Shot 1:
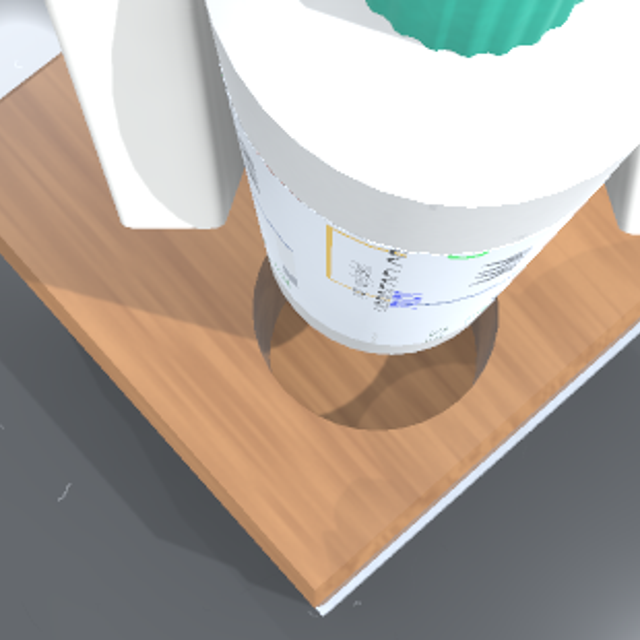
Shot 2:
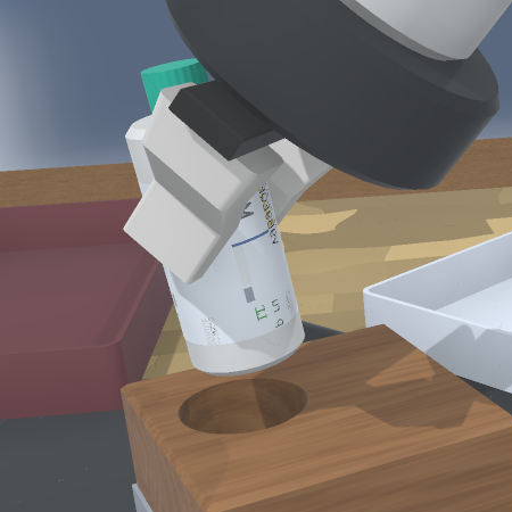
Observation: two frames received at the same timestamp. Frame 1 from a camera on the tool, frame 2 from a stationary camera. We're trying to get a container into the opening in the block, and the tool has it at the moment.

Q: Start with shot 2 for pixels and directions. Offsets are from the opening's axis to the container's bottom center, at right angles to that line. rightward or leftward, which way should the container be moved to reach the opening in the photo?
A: leftward

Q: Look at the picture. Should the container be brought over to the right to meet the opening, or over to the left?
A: left

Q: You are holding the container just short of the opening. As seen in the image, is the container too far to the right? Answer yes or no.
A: Yes

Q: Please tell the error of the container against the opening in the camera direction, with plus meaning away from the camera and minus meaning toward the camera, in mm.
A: -3.0 mm

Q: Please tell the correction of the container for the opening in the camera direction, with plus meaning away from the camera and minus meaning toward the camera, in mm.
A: +3.0 mm

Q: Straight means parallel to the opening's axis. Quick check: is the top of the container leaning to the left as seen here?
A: Yes.

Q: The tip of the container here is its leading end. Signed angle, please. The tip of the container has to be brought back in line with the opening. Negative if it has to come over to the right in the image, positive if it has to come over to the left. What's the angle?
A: 7°
